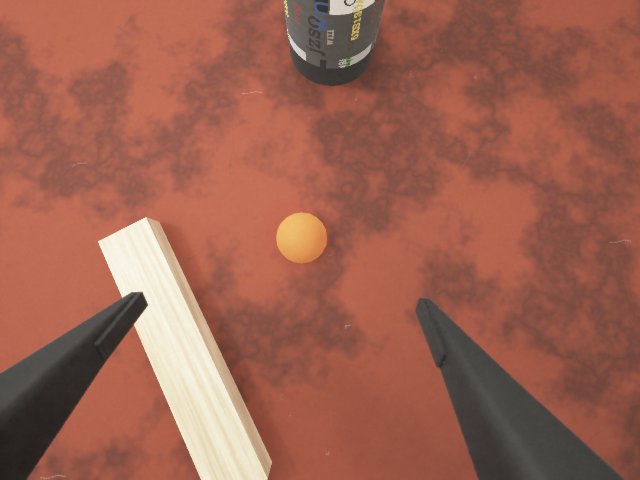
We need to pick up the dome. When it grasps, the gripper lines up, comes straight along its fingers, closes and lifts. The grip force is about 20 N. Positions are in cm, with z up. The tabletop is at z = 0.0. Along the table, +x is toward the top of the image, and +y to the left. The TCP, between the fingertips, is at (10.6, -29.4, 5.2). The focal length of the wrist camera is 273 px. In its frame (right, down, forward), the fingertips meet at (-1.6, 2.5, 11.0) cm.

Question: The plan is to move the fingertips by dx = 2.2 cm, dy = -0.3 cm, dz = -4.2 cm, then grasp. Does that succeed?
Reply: No.
